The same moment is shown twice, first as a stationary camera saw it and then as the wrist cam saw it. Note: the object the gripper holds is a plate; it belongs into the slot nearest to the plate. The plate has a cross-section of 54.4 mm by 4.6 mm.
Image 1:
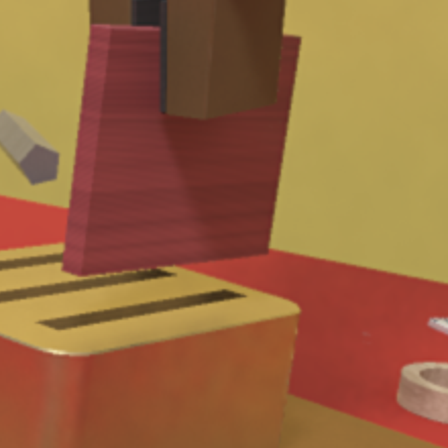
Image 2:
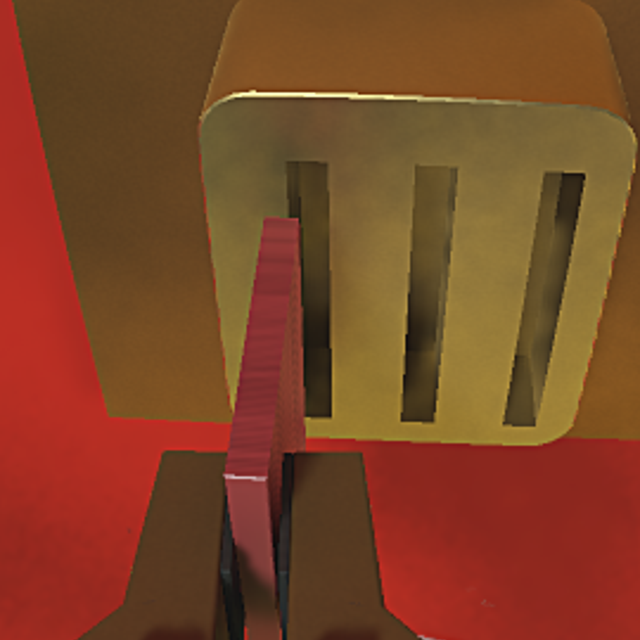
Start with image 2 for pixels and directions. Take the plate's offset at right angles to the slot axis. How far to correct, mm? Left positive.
-2.7 mm
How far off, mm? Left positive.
2.7 mm
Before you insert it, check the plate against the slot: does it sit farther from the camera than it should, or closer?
Farther
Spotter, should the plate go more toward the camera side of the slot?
Yes
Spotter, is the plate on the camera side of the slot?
No
